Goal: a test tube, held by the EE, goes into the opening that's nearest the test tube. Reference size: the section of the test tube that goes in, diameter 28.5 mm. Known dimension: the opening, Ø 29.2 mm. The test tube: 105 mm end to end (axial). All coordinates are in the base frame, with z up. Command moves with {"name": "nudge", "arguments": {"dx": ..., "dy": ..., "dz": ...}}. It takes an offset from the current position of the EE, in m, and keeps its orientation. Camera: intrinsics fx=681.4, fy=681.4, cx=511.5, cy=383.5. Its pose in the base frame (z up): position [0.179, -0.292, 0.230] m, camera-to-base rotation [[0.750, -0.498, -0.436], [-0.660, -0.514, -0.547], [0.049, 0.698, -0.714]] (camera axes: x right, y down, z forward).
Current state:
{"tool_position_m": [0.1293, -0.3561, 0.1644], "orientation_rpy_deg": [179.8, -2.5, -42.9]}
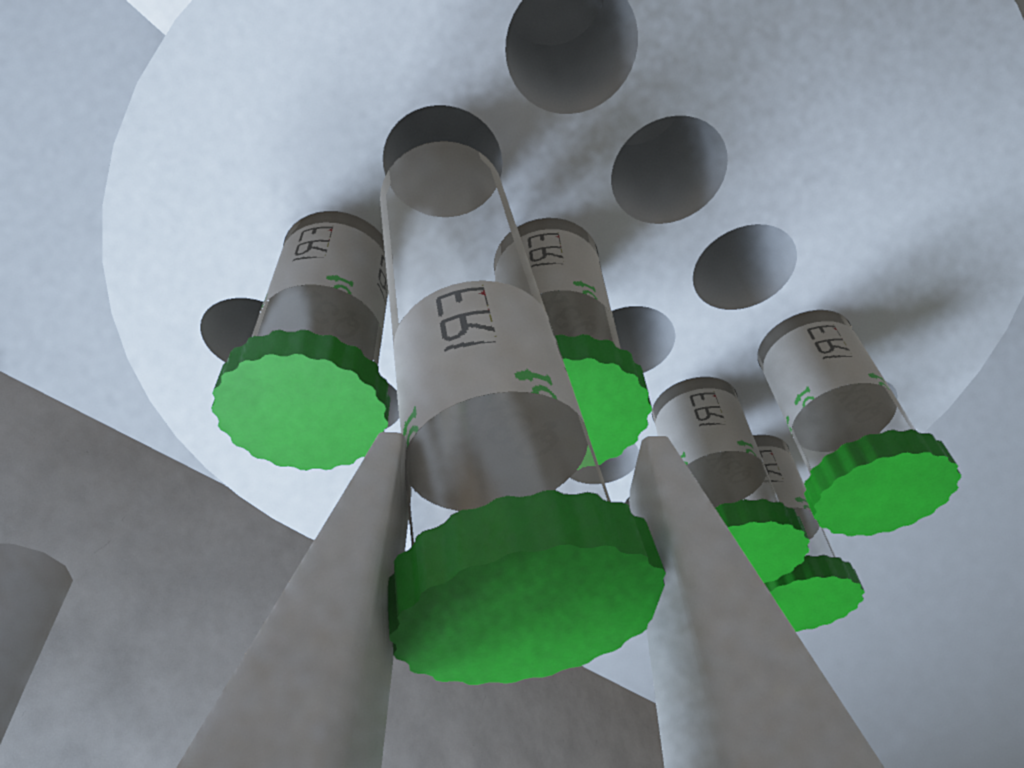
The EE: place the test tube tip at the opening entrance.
{"name": "nudge", "arguments": {"dx": 0.0013, "dy": 0.0015, "dz": -0.0129}}
